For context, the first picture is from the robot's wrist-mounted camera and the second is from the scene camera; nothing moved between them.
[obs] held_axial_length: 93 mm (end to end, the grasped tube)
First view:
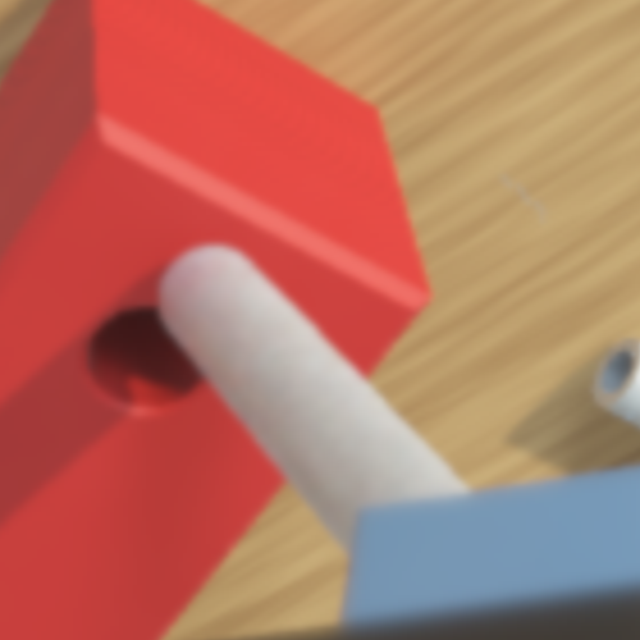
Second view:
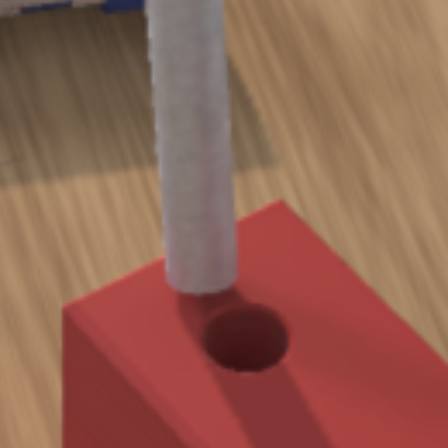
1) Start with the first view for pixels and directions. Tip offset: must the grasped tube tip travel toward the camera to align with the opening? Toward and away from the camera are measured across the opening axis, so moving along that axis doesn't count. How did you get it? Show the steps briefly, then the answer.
The first view: tip at (209, 296), opening at (148, 361)
The second view: tip at (202, 275), opening at (246, 337)
Let g be the gap along the axis, d the offset away from the first view's camera, and s the offset to the right in the first view
s ≈ 5.8 mm
In the first view it looks -5.3 mm out along the axis: 0.55 g + 0.83 d - 0.03 s = -5.3
In the second view it looks 7.2 mm out along the axis: 0.68 g - 0.19 d + 0.71 s = 7.2
Solving: g = 2.4 mm, d = -7.7 mm
Answer: no

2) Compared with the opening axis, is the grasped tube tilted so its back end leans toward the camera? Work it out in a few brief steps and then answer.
Tip at (209, 296)
30 mm back along its center line: (328, 432)
If it were straight, that would be at (234, 510)
The difference has a component of 59.1 px toward the camera
At about 10.83 px/mm, that's 59.1 / 10.83 = 5.5 mm
Its back end leans asin(5.5 / 30) = 11° that way, so its tip points away from the camera
Answer: yes
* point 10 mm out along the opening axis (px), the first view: (152, 426)
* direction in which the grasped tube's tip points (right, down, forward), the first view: [-0.43, -0.42, 0.80]
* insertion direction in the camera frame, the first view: [-0.19, -0.61, 0.77]
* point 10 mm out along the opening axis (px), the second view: (250, 280)
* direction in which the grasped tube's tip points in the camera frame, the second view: [0.09, 0.80, 0.60]
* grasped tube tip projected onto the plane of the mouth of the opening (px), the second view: (201, 289)
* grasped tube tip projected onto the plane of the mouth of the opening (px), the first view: (208, 282)
